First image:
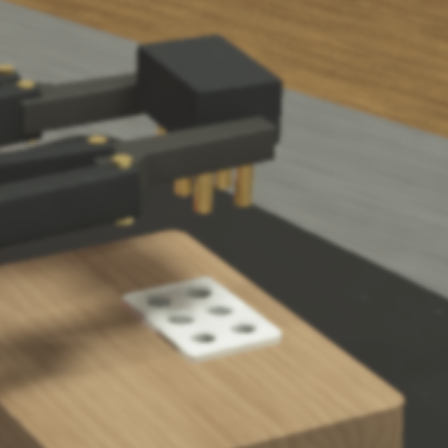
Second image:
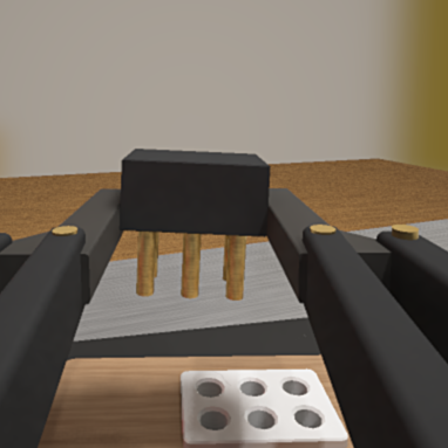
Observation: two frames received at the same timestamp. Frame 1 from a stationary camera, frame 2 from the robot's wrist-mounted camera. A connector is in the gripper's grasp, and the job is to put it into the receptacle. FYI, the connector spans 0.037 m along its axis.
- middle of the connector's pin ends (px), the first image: [203, 188]
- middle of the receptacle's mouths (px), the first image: [200, 313]
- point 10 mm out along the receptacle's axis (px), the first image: [200, 279]
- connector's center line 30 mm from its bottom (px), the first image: [207, 85]
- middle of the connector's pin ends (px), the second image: [189, 285]
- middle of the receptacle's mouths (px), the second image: [256, 401]
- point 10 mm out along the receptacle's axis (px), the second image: [257, 365]
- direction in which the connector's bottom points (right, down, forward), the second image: [-0.04, 1.00, 0.07]
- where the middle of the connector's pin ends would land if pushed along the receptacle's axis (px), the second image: [188, 377]
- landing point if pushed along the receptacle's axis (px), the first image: [201, 280]
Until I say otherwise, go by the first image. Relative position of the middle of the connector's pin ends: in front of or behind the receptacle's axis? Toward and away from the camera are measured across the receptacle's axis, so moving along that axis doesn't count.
behind
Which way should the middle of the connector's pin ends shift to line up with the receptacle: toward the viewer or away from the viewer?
toward
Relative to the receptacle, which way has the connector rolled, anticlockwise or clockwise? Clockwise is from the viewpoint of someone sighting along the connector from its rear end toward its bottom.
clockwise
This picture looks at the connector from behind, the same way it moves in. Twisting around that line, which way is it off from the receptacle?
Clockwise.
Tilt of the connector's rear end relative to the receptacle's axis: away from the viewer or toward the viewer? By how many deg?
toward, 1 deg
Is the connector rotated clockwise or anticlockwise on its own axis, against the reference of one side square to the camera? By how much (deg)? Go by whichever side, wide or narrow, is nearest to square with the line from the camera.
anticlockwise, 27 deg
